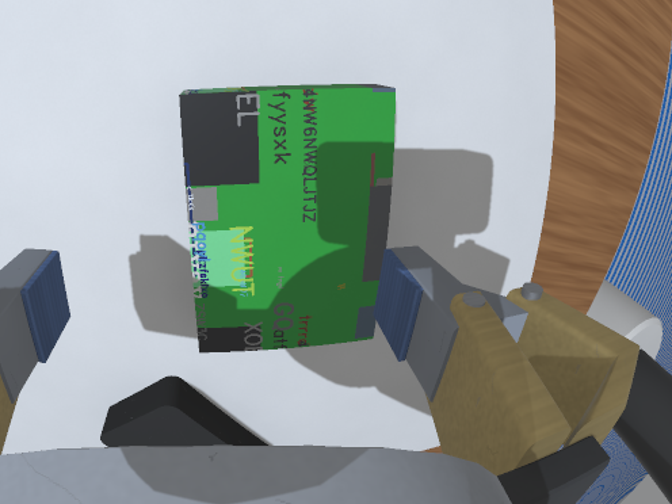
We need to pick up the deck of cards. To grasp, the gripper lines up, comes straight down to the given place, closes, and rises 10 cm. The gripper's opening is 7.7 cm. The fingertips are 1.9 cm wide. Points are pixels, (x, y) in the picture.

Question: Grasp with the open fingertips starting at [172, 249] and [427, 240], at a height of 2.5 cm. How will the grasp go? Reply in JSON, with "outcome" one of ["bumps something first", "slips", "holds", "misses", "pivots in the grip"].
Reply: {"outcome": "misses"}
